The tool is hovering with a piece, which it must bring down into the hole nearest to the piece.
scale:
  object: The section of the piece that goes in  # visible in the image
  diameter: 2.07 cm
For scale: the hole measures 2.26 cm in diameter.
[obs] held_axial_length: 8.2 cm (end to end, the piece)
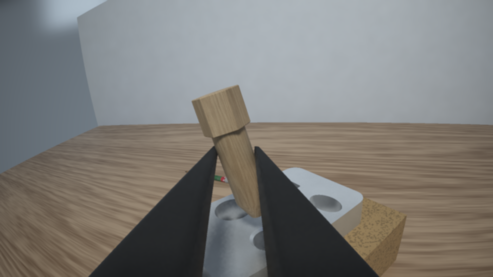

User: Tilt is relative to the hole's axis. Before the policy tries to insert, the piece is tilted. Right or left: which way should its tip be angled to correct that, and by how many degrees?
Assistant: Left, 10 degrees
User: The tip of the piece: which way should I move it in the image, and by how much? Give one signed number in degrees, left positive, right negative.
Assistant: 10°
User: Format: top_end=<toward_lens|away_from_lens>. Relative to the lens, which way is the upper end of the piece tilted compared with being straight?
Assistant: top_end=away_from_lens
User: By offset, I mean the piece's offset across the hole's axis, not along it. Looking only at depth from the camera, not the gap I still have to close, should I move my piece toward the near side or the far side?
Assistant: Toward the near side.
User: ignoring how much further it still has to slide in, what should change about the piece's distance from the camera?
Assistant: make it closer
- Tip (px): (257, 213)
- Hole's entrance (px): (268, 237)
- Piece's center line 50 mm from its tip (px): (232, 143)
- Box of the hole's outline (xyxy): [252, 227, 285, 248]
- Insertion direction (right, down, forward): [0.13, 0.93, 0.33]
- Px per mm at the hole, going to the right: 1.5
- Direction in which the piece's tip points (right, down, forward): [0.31, 0.92, 0.23]
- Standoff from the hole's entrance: 2.0 cm
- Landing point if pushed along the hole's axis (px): (260, 236)
